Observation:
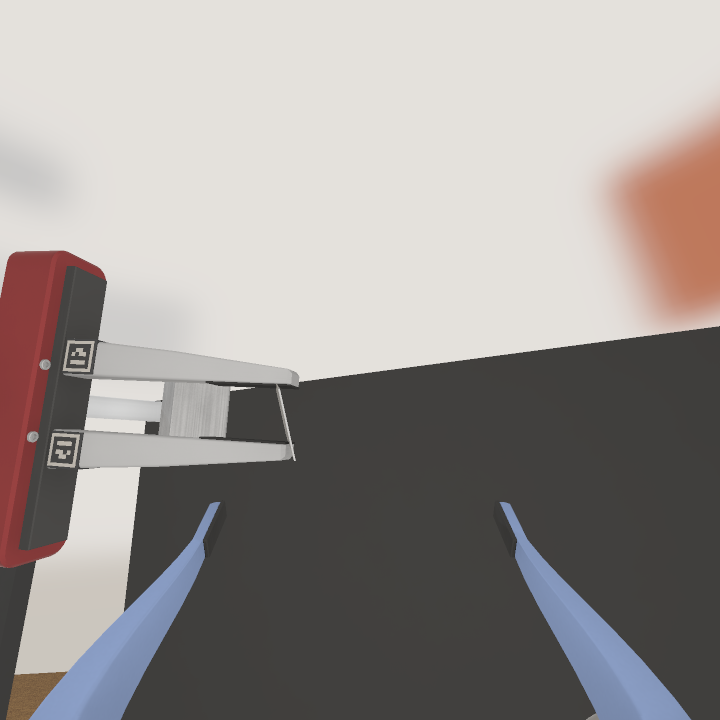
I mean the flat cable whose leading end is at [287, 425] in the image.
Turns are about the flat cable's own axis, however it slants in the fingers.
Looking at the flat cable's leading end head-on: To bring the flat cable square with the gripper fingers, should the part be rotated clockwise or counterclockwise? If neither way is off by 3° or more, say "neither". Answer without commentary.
clockwise
